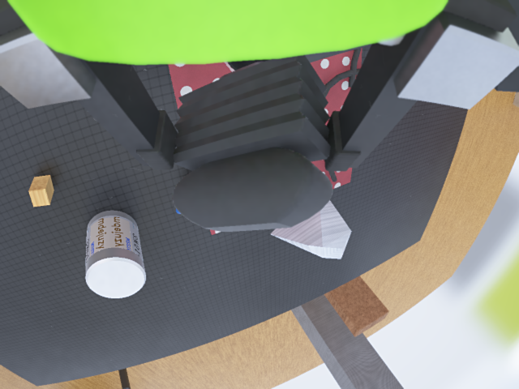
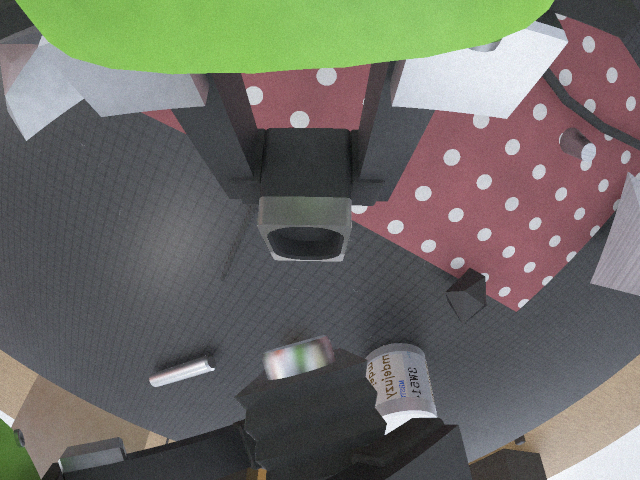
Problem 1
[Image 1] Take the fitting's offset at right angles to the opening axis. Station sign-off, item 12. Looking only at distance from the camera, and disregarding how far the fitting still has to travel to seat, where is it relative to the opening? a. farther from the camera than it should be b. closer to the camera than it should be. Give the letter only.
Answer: b
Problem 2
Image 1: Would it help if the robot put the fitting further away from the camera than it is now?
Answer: Yes
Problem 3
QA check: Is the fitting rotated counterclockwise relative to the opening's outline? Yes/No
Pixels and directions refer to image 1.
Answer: No
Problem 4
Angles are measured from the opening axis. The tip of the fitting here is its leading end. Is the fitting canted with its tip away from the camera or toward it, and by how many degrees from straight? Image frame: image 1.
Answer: Tip toward the camera, 14°
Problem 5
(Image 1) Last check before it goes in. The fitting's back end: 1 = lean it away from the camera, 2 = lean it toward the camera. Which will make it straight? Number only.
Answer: 2
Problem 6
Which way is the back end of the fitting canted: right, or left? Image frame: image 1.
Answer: It's canted right.
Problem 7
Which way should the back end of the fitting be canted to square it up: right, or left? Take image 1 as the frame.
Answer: It should be canted left.
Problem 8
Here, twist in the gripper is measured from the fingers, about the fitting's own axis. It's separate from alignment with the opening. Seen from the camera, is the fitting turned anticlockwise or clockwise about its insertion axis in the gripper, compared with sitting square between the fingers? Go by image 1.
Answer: Anticlockwise
